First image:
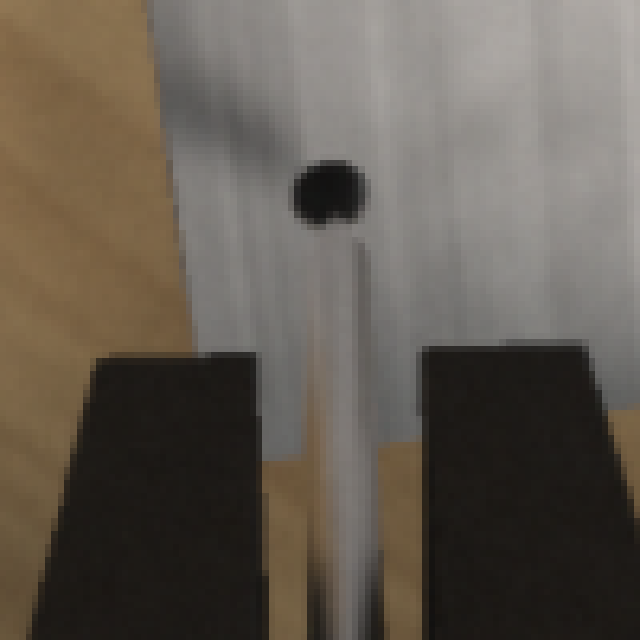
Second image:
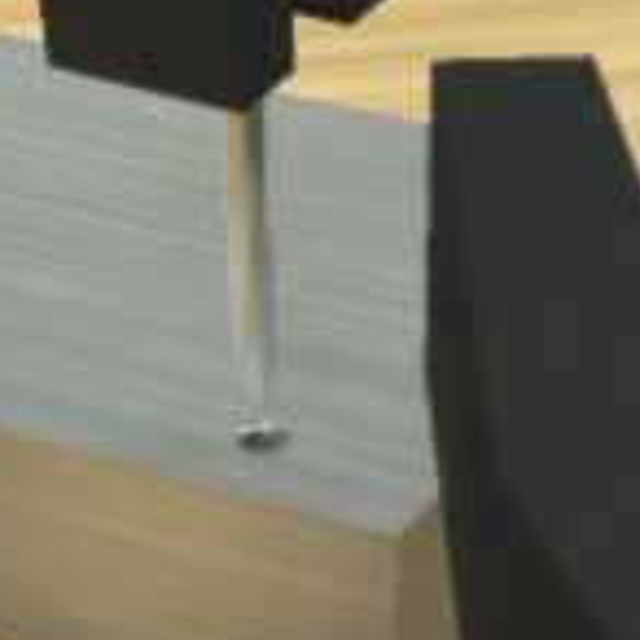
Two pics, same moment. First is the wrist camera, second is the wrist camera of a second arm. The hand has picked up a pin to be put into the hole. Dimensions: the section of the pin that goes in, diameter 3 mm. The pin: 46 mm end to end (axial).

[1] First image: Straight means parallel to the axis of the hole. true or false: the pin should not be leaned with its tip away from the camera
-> true
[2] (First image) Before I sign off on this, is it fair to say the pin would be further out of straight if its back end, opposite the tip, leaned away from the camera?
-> No
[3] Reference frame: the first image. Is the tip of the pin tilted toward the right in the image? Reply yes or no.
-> yes
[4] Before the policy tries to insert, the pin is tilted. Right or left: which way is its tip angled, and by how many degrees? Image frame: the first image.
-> Right, 6 degrees
